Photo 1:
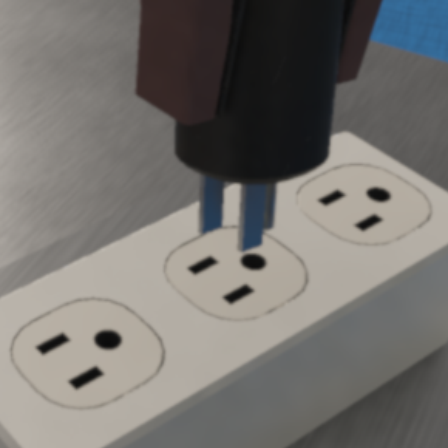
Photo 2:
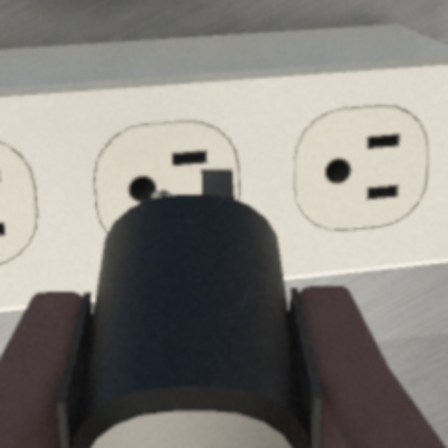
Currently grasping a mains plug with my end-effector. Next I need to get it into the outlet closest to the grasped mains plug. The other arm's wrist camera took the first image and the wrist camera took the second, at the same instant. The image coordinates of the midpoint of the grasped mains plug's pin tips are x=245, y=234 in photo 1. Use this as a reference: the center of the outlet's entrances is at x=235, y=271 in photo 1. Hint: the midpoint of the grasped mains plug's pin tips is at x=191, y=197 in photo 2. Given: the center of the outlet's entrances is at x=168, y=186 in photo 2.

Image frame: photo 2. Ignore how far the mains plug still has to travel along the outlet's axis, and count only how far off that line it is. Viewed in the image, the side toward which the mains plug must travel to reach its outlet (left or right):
Left
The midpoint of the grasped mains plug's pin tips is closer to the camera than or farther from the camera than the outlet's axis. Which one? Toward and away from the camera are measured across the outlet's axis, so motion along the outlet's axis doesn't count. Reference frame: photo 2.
closer
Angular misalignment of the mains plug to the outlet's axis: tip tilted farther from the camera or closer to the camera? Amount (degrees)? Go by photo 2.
closer, 12°
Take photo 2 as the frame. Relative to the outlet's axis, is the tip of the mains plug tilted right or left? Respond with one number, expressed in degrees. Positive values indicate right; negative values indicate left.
+11
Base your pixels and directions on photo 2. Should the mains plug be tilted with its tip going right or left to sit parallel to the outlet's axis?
left
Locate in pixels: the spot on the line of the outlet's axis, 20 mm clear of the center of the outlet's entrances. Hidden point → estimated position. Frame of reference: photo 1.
x=246, y=207
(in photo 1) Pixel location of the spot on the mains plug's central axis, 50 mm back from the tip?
x=258, y=15
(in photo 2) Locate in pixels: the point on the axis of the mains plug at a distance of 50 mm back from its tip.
x=191, y=409
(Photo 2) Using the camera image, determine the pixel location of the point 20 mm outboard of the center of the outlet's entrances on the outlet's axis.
x=178, y=224
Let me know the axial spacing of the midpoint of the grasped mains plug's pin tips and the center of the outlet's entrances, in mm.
16 mm
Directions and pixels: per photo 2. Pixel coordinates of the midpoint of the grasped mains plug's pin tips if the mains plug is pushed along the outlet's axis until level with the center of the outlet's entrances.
x=182, y=168
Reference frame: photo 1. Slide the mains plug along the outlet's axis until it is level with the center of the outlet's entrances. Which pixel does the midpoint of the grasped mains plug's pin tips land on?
x=237, y=285
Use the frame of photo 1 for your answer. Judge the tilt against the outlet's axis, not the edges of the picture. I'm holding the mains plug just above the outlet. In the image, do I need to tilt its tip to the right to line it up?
No
